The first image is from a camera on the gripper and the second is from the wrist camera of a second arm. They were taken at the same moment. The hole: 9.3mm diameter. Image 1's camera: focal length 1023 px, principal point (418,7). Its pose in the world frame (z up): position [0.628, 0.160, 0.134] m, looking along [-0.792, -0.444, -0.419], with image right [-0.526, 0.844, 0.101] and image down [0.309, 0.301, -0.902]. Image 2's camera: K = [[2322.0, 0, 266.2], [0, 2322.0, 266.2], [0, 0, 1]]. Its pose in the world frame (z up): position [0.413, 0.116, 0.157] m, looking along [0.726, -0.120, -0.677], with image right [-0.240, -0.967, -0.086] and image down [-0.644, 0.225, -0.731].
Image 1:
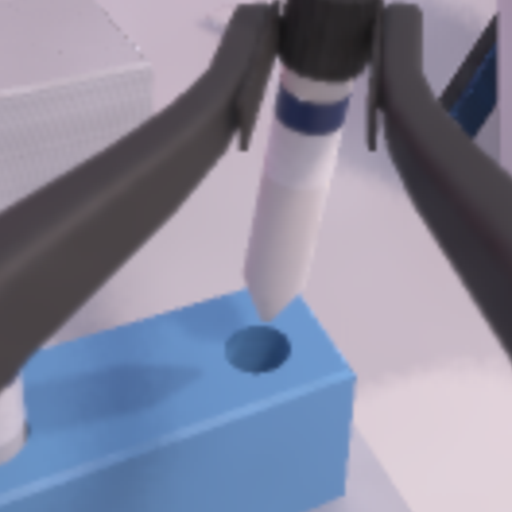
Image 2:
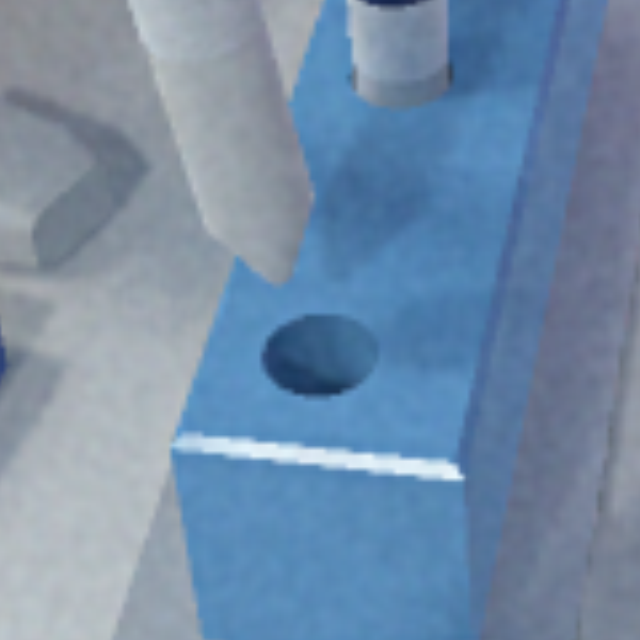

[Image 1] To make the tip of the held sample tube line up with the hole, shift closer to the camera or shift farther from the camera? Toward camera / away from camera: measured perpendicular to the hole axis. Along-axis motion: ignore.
farther
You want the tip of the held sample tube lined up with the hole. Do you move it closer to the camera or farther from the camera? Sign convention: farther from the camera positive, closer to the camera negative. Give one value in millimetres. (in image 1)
2.5
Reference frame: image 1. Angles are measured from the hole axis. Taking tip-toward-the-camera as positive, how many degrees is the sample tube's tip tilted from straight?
-4 degrees
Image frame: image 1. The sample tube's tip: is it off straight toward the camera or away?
Away, by 4°.
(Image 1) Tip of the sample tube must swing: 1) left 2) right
2
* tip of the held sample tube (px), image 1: (266,316)
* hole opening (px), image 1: (257,348)
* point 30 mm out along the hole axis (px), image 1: (265,170)
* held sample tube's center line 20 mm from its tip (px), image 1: (290,202)
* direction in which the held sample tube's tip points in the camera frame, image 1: [-0.22, 0.86, 0.47]
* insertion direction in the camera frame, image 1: [-0.10, 0.90, 0.42]
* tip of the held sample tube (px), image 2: (279,274)
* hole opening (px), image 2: (320,354)
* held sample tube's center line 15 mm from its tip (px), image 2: (235,133)
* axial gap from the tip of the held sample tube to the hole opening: 8.2 mm
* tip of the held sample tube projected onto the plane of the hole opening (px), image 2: (288,350)
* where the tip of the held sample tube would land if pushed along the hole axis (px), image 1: (264,361)
